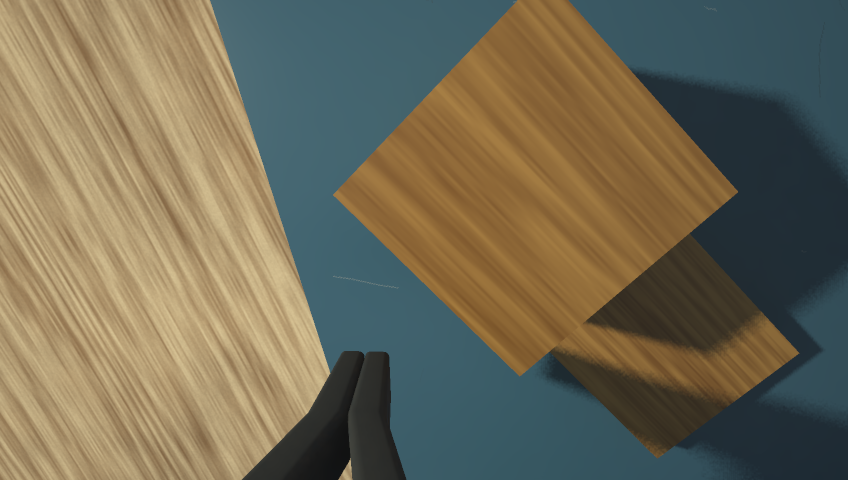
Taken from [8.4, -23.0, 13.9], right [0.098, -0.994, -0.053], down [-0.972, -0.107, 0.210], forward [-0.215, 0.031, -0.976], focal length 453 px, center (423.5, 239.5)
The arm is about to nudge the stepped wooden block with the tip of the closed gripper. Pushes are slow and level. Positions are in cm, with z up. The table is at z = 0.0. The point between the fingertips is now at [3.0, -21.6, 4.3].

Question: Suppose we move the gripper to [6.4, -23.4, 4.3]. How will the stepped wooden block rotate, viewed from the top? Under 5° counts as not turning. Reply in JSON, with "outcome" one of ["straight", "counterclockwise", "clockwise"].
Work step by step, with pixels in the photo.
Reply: The push goes from [366, 376] to [456, 242].
In the photo, it goes mostly up.
The center of mass is at [544, 217]. Projected to the push's height, it's at [563, 232].
The push's line passes left of the center of mass.
Pushing up, left of the center of mass, turns it clockwise.
Answer: {"outcome": "clockwise"}
